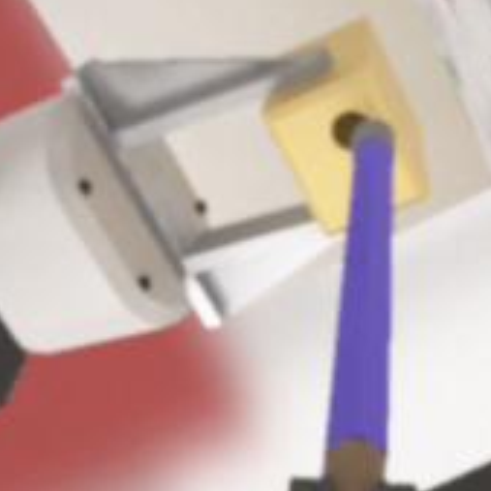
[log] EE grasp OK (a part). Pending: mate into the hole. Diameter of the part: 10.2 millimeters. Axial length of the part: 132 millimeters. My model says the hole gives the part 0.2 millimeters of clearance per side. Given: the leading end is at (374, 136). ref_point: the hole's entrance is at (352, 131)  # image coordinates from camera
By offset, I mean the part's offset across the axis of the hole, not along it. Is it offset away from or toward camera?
Toward
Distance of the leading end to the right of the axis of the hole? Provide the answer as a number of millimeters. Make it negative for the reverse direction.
5.4
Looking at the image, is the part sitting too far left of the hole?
No
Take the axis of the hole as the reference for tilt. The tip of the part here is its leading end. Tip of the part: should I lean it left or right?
Left.
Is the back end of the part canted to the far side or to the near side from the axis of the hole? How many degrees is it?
Far side, 1 deg
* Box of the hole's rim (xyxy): [330, 111, 373, 151]
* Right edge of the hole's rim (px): (373, 131)
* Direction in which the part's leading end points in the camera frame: [0.08, -0.46, 0.88]
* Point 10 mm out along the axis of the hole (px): (351, 146)
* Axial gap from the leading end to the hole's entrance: 8.3 mm
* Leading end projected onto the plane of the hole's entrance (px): (374, 124)
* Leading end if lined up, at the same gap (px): (351, 144)
